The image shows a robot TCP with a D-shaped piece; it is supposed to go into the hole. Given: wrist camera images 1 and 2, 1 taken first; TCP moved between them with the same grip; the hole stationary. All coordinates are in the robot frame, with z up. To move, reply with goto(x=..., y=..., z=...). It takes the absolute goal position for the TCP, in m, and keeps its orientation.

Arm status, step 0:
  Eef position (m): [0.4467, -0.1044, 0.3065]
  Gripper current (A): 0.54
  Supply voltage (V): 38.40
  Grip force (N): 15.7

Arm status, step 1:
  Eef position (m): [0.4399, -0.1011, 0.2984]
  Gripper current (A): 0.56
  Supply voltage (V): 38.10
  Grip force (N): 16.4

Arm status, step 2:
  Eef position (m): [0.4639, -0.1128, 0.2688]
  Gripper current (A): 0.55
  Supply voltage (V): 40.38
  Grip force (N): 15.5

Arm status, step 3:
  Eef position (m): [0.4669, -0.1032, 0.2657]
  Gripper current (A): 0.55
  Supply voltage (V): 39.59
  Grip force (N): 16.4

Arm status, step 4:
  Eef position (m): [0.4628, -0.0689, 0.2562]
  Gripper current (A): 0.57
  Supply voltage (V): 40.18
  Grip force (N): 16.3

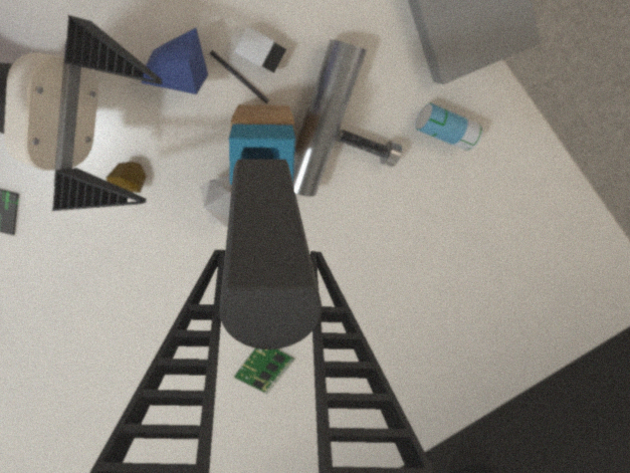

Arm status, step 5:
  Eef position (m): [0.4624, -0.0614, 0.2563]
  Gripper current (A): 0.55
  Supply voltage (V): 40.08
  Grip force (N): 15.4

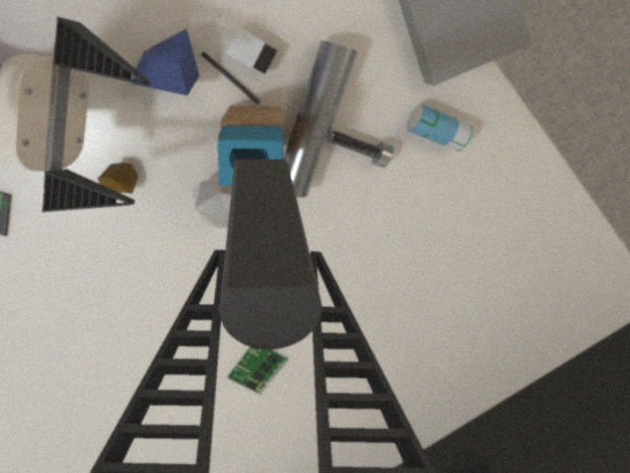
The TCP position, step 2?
[0.4639, -0.1128, 0.2688]

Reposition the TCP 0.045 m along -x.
goto(x=0.4174, y=-0.0614, z=0.2563)
